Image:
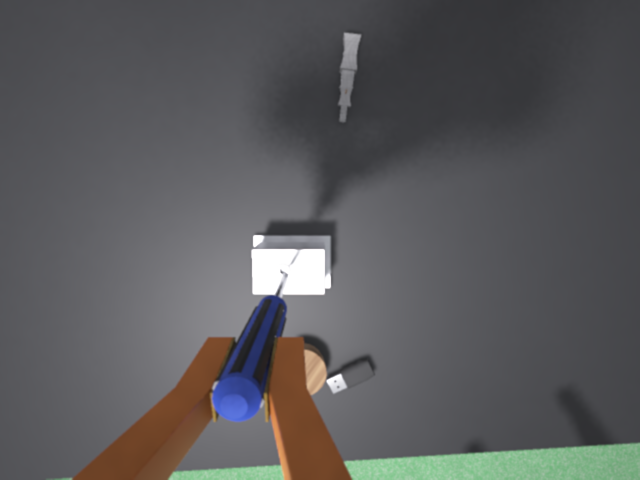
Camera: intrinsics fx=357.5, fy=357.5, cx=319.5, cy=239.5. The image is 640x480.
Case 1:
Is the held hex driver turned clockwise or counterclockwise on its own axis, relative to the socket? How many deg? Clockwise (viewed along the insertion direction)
Hard to tell from this view: somewhere between 17° clockwise and 17° counterclockwise. I'd look again from closer, or from another side.
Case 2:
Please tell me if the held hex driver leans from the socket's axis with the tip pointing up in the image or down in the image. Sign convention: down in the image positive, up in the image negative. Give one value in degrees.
-2
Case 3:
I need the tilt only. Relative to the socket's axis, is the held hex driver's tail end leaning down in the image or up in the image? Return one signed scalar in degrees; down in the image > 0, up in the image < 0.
2
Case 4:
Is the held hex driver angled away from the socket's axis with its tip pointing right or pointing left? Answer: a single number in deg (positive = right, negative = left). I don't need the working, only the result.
1
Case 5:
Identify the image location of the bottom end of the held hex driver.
[285, 275]
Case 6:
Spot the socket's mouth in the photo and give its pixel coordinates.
[282, 271]
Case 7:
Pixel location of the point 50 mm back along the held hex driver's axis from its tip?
[274, 303]
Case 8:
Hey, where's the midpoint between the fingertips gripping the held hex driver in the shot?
[256, 349]
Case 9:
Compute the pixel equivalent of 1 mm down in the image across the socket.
1.5
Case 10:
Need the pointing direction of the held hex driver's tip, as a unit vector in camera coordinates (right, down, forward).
[0.01, -0.17, 0.99]
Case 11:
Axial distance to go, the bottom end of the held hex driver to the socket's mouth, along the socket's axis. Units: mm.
Unclear from nearly end-on: about 3 to 27 mm. A side view would settle it.
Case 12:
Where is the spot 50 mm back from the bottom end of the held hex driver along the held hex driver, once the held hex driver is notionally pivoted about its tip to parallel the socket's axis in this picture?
[275, 300]
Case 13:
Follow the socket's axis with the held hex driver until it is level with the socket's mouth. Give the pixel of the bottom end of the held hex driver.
[287, 271]
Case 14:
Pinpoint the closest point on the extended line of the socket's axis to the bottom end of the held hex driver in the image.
[281, 274]
